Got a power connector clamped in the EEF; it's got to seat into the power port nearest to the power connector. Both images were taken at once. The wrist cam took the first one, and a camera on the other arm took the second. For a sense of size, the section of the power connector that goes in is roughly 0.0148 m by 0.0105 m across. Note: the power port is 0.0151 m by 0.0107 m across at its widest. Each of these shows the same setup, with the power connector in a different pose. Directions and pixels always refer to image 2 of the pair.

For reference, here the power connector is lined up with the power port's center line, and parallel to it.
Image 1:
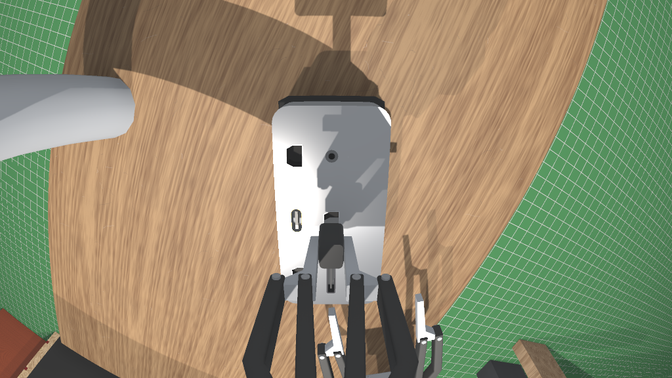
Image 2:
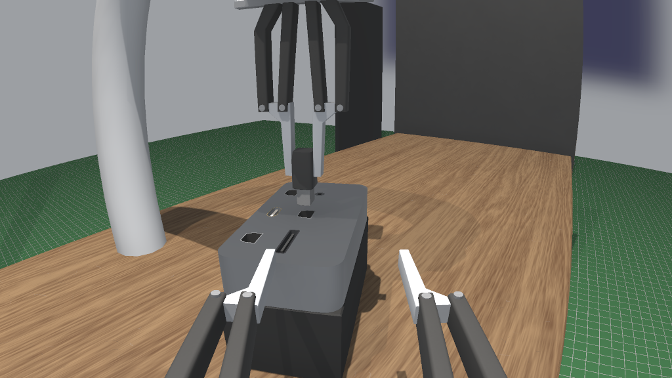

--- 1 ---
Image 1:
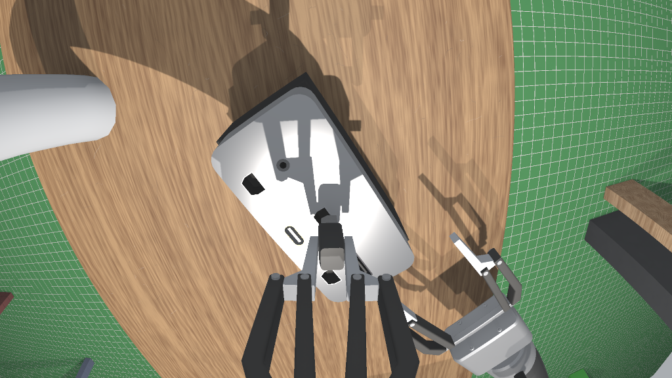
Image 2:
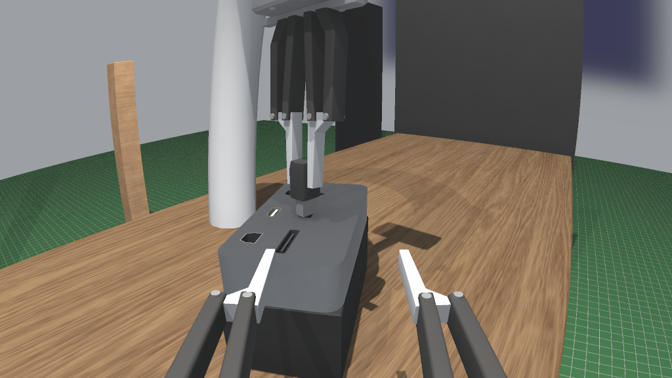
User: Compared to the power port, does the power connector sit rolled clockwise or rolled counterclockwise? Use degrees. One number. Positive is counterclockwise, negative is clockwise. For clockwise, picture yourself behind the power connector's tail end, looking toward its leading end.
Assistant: -33
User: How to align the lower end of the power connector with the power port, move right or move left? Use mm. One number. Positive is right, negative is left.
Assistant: +0.1
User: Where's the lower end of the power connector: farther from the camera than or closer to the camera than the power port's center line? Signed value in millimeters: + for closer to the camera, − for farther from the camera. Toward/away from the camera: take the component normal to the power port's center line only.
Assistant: +4.6
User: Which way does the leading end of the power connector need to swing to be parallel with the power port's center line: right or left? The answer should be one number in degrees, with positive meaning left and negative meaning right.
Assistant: 0
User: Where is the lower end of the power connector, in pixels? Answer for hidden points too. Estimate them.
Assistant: (305, 213)
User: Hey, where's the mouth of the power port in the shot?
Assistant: (306, 213)
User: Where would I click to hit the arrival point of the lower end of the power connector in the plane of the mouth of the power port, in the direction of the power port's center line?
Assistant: (306, 216)
